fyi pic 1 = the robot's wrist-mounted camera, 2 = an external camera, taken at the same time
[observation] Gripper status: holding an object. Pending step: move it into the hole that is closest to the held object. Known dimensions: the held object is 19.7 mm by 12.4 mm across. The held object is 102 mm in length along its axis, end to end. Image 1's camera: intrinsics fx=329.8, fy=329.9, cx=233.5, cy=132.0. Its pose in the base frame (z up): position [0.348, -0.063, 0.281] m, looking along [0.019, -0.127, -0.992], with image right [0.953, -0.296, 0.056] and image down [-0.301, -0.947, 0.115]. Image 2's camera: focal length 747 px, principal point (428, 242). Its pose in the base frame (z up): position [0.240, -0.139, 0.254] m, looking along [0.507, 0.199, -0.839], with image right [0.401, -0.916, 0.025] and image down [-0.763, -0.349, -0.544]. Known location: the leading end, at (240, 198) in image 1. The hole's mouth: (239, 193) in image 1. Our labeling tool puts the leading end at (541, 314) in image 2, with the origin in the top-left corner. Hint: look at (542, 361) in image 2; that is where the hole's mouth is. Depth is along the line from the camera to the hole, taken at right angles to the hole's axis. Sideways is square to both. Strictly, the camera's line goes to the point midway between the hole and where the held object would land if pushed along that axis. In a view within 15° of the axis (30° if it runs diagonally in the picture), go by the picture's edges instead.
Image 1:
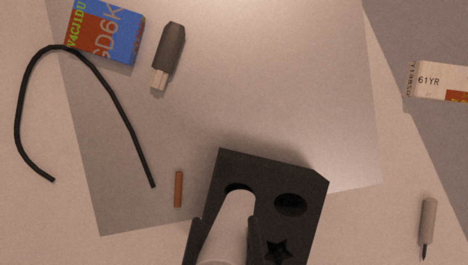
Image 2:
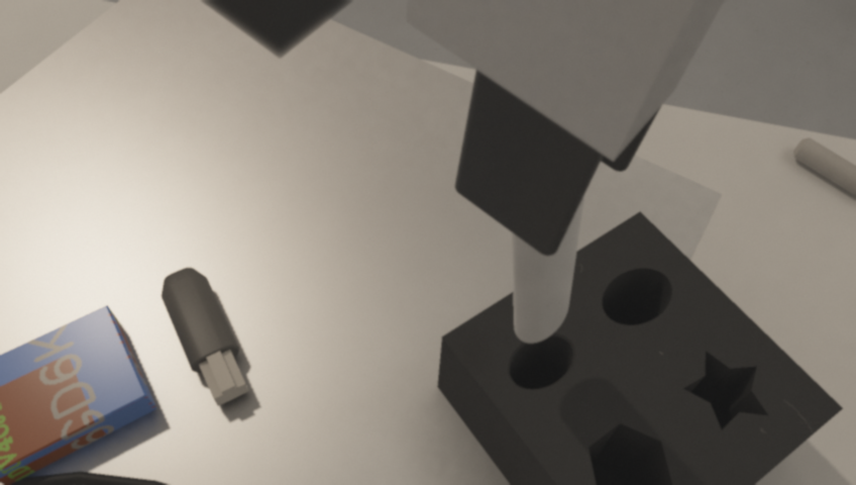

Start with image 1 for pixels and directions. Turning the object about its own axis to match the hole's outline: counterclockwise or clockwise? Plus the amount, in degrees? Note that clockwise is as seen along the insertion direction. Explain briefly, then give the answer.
Across its leading end, its midline runs from (227, 198) to (254, 198)
Matched to the hole, that would run from (227, 194) to (254, 202)
So it's rolled about 16° counterclockwise
So: 16 deg clockwise
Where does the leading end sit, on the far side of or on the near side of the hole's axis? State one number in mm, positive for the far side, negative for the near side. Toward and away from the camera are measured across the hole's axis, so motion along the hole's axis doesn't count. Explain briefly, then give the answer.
Image 1: leading end at (240, 198), hole at (239, 193)
Image 2: leading end at (541, 314), hole at (542, 361)
Let g be the gap along the axis, d the offset away from image 1's camera, and s the offset to the right in image 1
s ≈ 0.3 mm
In image 1 it looks 3.5 mm out along the axis: 0.3 g + 0.95 d = 3.5
In image 2 it looks 12.1 mm out along the axis: 0.44 g - 0.07 d + 0.9 s = 12.1
Solving: g = 26.2 mm, d = -4.6 mm
So: -4.6
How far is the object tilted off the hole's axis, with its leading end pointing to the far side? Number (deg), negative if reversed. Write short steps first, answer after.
Leading end at (240, 198)
50 mm back along its center line: (232, 224)
If it were straight, that would be at (248, 228)
The difference has a component of 7.0 px to the near side
At about 1.85 px/mm, that's 7.0 / 1.85 = 3.8 mm
Its back end leans asin(3.8 / 50) = 4° that way, so its leading end points to the far side
So: 4
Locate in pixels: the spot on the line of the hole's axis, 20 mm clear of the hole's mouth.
(241, 201)
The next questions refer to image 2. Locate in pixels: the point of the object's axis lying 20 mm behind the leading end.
(543, 285)
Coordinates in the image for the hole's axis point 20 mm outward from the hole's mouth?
(552, 332)
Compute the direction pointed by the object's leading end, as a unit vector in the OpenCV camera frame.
[0.11, 0.46, 0.88]
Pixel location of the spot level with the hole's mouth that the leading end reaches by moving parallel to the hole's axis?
(528, 353)
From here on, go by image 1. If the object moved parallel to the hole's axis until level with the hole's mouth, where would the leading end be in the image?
(238, 187)
